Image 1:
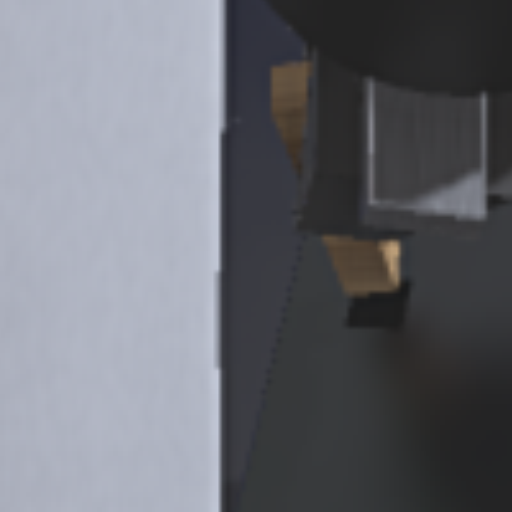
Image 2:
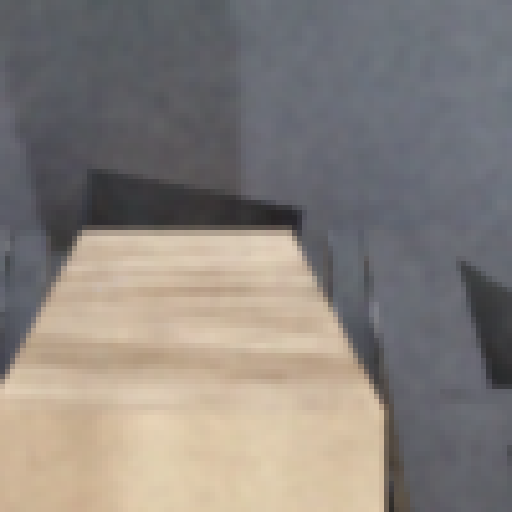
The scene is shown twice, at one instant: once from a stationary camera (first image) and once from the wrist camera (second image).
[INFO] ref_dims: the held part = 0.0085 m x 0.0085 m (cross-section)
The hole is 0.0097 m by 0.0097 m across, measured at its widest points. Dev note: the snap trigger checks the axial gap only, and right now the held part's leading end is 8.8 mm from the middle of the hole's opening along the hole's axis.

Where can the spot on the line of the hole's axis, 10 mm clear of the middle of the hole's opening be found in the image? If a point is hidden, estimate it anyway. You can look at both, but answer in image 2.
(175, 321)

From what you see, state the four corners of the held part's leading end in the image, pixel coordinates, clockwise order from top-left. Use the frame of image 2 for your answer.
(82, 234), (291, 234), (291, 446), (81, 446)

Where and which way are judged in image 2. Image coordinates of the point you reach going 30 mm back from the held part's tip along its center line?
(186, 455)

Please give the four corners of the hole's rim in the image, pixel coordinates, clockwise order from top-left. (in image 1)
(356, 277), (412, 280), (401, 329), (344, 326)

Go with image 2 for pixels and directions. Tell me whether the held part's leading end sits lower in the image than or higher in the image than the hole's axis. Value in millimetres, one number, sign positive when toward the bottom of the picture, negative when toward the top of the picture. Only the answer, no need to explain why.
0.9

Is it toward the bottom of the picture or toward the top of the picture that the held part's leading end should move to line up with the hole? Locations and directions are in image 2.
Up

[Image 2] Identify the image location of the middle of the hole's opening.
(176, 297)

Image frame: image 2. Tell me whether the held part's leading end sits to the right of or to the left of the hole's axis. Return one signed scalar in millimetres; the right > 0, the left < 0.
0.5

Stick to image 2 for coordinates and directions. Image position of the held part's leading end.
(186, 340)

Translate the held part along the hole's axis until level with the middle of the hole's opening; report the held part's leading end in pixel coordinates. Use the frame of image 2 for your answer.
(186, 317)

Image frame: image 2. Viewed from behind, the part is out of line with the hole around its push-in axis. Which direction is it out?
Counterclockwise

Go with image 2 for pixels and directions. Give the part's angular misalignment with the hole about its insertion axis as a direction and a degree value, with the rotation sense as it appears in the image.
anticlockwise 11 deg

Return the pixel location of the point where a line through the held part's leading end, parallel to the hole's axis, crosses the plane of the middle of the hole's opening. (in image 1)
(384, 300)

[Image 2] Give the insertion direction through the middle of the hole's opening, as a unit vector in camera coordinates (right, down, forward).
[0.00, 0.08, 1.00]

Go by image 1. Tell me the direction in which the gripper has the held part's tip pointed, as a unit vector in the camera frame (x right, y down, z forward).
[0.29, 0.57, 0.77]

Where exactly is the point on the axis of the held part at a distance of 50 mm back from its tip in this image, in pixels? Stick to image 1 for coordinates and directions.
(301, 92)

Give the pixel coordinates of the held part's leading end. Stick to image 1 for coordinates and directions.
(372, 271)

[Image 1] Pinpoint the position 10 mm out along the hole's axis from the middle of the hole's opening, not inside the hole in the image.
(365, 270)

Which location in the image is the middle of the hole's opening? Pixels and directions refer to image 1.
(378, 303)

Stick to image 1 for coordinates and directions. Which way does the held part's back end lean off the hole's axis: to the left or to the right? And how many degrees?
0°
